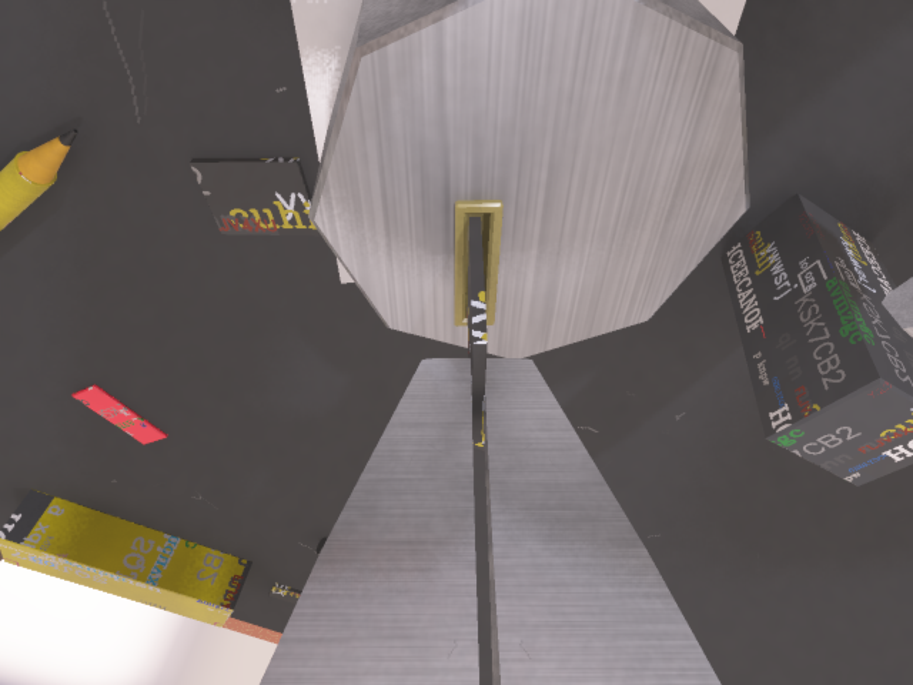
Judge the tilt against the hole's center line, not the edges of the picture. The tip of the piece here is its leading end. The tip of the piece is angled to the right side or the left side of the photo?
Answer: It is angled to the right side.
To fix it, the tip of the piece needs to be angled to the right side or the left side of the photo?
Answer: It needs to be angled to the left side.
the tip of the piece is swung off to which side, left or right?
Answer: right
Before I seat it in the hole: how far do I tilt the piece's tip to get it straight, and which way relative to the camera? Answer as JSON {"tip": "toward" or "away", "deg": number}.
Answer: {"tip": "toward", "deg": 2}
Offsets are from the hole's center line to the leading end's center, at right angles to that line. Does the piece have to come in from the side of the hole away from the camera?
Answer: No
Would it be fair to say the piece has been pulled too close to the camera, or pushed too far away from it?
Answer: pulled
